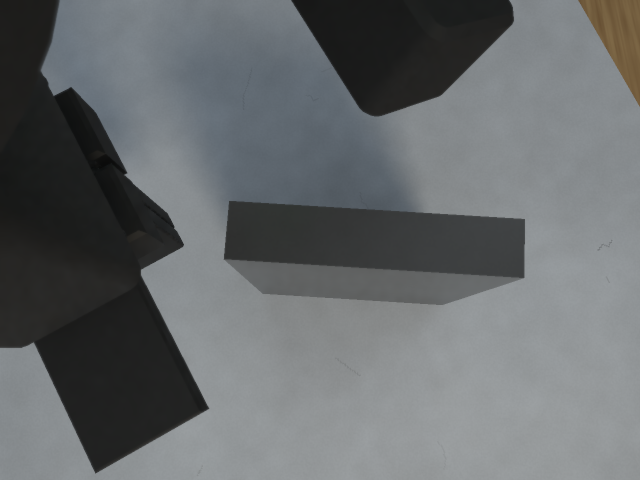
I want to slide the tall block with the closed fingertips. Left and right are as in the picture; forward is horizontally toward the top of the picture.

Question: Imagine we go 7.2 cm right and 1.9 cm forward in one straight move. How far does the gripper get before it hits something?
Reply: About 2.2 cm
